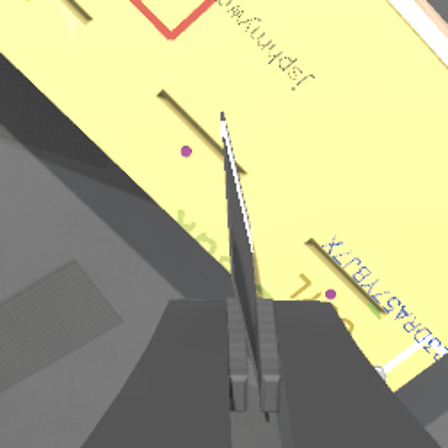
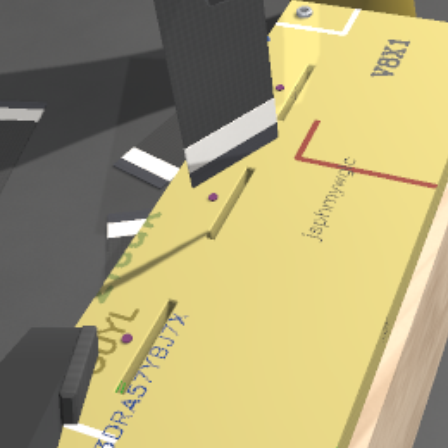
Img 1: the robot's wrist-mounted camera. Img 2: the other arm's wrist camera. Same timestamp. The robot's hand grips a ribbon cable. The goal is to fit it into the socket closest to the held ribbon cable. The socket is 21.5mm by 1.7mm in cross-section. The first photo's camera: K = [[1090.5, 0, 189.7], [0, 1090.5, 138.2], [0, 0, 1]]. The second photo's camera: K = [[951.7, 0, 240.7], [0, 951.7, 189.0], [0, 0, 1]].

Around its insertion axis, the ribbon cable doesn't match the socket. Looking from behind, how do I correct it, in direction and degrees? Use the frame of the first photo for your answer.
Counter-clockwise by 31°
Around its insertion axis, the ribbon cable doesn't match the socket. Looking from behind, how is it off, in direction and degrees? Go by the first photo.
Clockwise by 31°
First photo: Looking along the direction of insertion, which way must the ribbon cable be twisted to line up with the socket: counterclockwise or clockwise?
counterclockwise
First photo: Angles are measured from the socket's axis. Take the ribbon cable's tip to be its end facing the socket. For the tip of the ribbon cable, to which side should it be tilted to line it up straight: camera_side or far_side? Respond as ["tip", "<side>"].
["tip", "far_side"]
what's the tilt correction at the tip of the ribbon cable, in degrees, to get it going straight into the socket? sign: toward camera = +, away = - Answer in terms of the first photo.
-2°
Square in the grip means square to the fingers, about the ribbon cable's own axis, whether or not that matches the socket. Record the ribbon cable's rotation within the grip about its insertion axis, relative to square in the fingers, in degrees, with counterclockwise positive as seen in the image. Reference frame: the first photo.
+13°
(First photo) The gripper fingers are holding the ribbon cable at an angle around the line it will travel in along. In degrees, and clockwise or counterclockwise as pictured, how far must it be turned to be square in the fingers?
13 degrees, clockwise
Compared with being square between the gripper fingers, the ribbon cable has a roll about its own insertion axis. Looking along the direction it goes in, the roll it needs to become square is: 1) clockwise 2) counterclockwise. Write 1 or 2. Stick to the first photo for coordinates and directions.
1
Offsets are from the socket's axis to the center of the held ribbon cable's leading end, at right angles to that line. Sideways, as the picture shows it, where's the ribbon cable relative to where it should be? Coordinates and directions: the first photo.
Too far right
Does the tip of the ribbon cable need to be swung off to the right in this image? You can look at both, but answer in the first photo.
Yes.
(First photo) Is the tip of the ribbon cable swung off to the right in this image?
No.
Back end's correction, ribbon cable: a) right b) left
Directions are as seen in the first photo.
b
